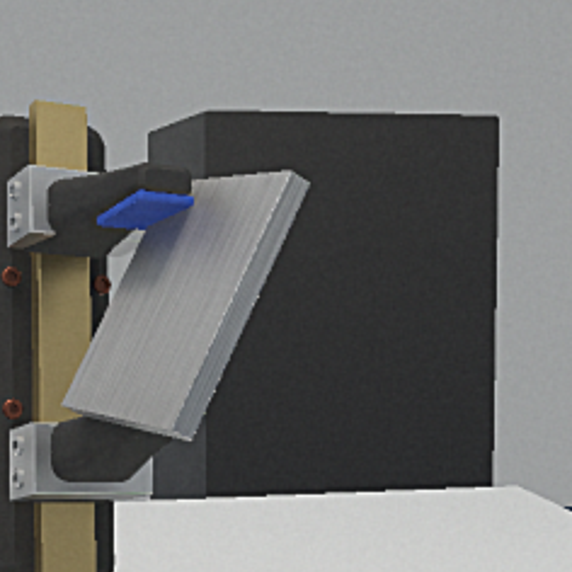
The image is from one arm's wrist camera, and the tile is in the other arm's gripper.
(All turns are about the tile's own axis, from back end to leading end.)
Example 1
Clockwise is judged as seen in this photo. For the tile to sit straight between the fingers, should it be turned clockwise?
no
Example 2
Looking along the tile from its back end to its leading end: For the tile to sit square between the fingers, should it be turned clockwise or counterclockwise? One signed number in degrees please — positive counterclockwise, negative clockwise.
-23.3
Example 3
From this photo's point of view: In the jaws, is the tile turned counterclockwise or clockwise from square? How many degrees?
clockwise, 23.3°
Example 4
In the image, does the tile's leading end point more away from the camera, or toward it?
toward
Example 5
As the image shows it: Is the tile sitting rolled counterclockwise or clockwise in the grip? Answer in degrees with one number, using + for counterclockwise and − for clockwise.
-23.3
